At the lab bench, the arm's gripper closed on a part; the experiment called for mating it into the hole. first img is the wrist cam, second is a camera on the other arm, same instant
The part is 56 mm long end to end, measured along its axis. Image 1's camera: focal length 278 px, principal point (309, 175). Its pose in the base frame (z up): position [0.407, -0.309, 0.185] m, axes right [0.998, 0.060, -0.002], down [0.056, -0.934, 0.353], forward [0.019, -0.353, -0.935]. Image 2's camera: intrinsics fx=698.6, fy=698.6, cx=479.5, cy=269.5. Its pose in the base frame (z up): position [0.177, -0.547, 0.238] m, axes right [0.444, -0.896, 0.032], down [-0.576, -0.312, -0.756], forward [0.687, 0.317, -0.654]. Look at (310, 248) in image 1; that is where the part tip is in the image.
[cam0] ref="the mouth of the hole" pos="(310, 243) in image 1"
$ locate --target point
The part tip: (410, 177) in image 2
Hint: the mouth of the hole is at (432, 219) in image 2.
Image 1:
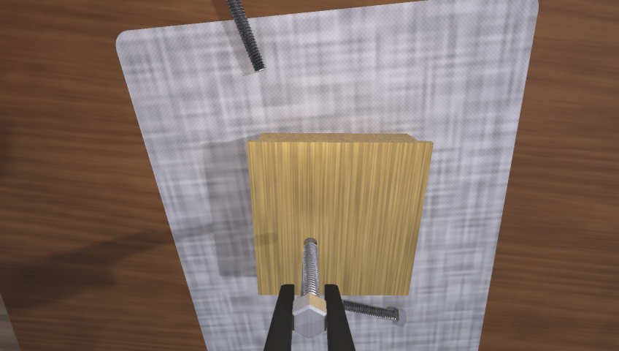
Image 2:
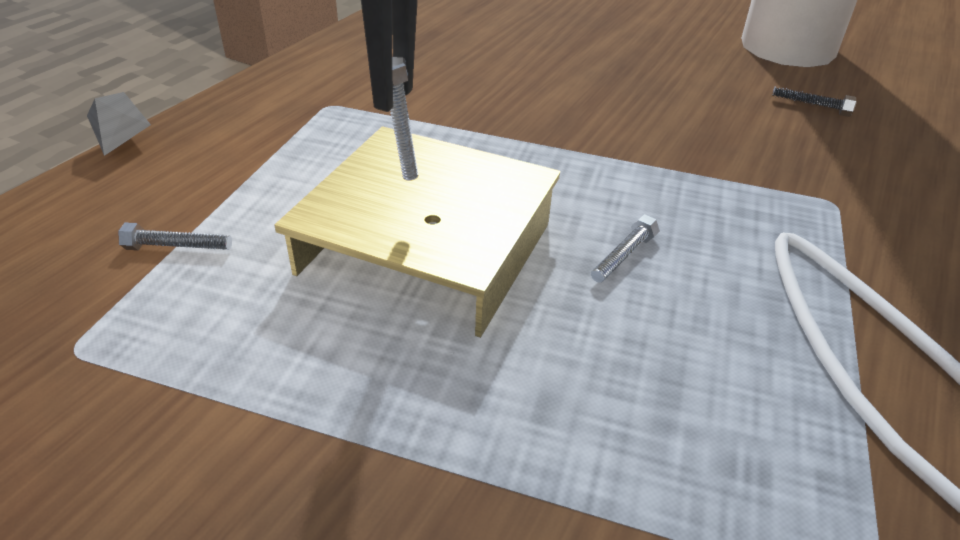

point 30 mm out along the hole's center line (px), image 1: (310, 275)
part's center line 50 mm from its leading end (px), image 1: (309, 312)
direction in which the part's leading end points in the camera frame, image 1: [0.01, -0.23, 0.97]
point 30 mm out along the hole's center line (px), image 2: (431, 166)
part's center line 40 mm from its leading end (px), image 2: (396, 97)
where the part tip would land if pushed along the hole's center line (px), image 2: (412, 213)
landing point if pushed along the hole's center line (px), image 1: (310, 228)

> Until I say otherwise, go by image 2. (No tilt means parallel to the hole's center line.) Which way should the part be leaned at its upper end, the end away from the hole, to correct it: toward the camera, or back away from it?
Toward the camera

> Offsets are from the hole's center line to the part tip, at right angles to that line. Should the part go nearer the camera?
Yes

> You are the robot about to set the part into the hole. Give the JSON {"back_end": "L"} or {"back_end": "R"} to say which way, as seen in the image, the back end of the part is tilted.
{"back_end": "L"}

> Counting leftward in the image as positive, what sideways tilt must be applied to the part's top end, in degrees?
-7°

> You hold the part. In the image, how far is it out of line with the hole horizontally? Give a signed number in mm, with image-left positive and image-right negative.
+9.8 mm

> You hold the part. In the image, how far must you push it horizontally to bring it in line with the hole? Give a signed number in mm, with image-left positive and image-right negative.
-9.8 mm
